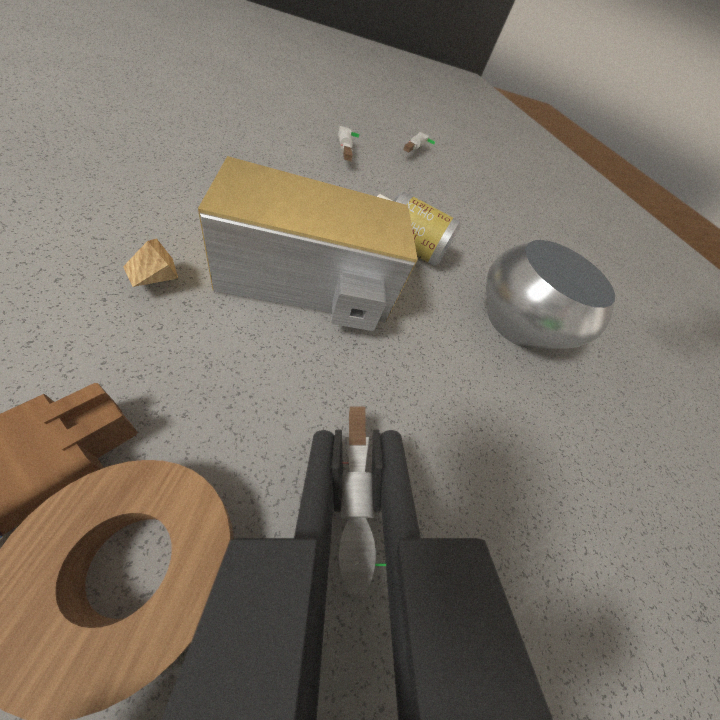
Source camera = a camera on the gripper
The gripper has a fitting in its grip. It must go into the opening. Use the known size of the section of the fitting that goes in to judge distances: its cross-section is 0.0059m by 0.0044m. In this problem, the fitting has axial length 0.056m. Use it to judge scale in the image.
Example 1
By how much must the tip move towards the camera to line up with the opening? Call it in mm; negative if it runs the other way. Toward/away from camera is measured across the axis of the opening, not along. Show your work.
Tip at (357, 408), opening at (357, 313)
Gap along the axis ≈ 44.2 mm
Pushed straight in, it lands at (357, 320)
Its miss has a component of 7.0 px farther from the camera
Scale that way ≈ 1.51 px/mm
Offset = 7.0 / 1.51 = 4.6 mm
=> 4.6
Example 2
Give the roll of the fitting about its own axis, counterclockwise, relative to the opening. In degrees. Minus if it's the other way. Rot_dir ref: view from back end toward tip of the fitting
15
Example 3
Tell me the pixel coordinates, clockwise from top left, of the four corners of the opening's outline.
(352, 308), (365, 311), (363, 318), (349, 316)
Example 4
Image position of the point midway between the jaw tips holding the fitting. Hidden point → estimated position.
(357, 451)
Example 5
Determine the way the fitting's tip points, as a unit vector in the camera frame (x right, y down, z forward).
[0.00, -0.86, 0.51]
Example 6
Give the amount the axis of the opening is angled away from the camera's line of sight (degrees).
47
